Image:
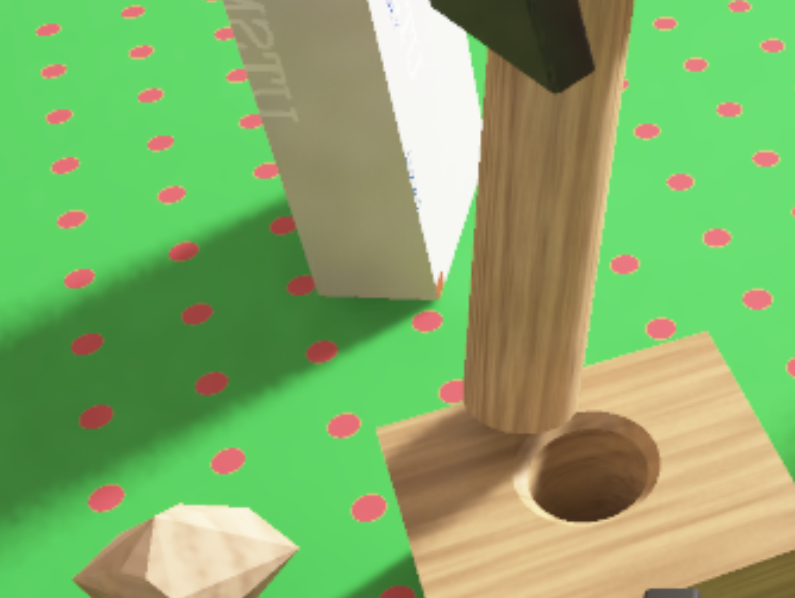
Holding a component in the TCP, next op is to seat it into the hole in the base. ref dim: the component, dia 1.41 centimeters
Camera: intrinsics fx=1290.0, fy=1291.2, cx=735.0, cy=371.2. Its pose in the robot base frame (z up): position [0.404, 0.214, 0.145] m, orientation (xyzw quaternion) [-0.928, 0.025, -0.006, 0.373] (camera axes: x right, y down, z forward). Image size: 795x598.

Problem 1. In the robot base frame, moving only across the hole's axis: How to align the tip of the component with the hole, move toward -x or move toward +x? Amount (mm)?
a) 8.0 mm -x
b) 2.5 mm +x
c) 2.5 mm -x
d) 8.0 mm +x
d
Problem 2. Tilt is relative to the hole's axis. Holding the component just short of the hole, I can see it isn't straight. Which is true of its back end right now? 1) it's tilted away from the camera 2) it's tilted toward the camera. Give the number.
1
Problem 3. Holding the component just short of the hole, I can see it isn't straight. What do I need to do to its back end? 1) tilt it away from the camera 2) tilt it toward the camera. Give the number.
2
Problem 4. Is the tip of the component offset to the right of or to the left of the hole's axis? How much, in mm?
Left, 6.4 mm
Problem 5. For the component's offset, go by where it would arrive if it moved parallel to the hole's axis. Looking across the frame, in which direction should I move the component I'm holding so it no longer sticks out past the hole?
To the right.
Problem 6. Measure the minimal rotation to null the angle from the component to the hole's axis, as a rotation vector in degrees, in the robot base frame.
[9, -11, 0]
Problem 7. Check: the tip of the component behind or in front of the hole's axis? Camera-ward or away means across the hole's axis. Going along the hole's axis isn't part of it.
Behind
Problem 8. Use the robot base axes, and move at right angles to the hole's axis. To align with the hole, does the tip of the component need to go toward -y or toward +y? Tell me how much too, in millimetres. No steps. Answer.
-y, 8.4 mm
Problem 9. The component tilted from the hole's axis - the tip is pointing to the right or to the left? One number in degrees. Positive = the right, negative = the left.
-13
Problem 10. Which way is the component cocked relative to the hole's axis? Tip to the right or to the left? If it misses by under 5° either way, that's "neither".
Left
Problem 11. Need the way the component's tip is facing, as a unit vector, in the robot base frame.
[-0.20, -0.16, -0.97]
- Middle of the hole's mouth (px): (586, 466)
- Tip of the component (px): (520, 396)
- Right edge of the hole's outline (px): (646, 455)
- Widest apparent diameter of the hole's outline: 123 px
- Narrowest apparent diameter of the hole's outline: 93 px
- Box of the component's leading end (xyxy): [462, 362, 578, 433]
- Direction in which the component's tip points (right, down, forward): [-0.18, 0.79, 0.58]
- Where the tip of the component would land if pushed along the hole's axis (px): (524, 416)
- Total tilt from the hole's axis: 15°
